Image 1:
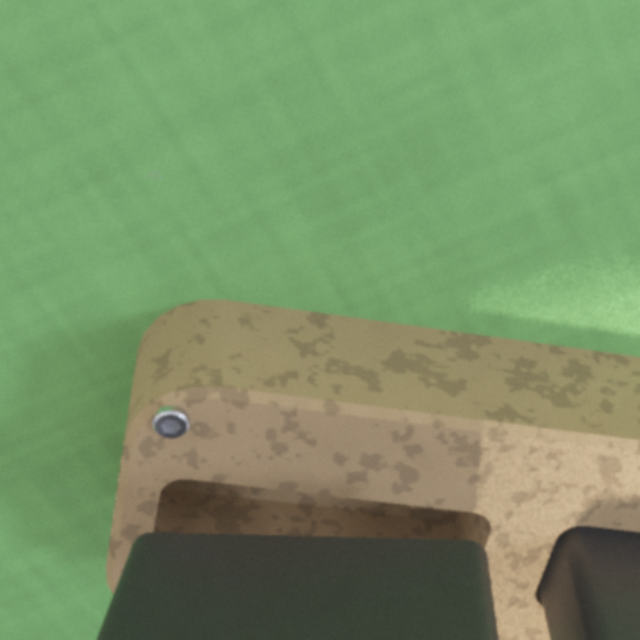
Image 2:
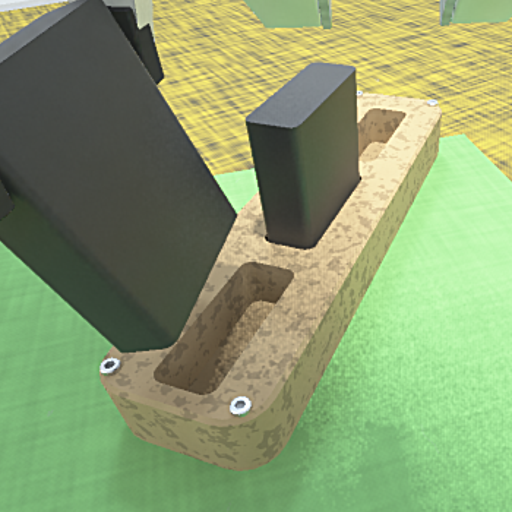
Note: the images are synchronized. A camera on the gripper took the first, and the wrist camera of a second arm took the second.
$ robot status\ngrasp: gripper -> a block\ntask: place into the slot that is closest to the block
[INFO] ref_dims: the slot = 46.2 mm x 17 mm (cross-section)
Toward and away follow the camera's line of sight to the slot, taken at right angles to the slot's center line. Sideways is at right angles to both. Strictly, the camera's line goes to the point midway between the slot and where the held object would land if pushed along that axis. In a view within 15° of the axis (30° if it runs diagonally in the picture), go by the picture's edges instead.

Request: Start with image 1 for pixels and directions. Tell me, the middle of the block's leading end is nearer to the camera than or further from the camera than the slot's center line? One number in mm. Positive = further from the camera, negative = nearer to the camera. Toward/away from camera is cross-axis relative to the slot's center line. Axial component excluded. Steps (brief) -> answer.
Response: Image 1: leading end at (309, 590), slot at (321, 540)
Image 2: leading end at (184, 275), slot at (230, 319)
Let g be the gap along the axis, d the offset away from image 1's camera, and s the offset to the right in image 1
s ≈ -1.8 mm
In image 1 it looks 6.1 mm out along the axis: 0.72 g + 0.7 d = 6.1
In image 2 it looks 12.9 mm out along the axis: 0.73 g - 0.33 d + 0.6 s = 12.9
Solving: g = 15.8 mm, d = -7.5 mm
Final answer: -7.5
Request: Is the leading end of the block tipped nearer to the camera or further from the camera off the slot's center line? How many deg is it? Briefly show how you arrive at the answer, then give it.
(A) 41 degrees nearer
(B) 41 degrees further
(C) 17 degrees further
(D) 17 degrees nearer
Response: If it were straight, the block would be seen about 48° from end-on
It's seen about 31° from end-on
Its rear end leans 48 - 31 = 17° nearer to the camera, so its leading end points further from the camera
Final answer: C
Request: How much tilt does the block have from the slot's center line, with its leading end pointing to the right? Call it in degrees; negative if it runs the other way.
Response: 4
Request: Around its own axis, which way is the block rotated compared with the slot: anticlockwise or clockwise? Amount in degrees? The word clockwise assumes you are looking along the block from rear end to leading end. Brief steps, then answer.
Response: Across its leading end, its midline runs from (132, 586) to (486, 595)
Matched to the slot, that would run from (134, 556) to (482, 624)
So it's rolled about 11° anticlockwise
Final answer: anticlockwise, 11 degrees
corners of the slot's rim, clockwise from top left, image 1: (162, 476), (496, 515), (466, 599), (147, 565)
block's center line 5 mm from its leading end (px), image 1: (306, 612)
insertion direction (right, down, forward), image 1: [-0.05, -0.54, 0.84]
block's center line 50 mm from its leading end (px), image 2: (17, 69)
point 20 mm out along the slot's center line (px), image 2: (212, 259)
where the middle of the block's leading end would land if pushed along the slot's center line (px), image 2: (200, 322)
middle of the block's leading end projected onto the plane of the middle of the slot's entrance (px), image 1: (306, 502)
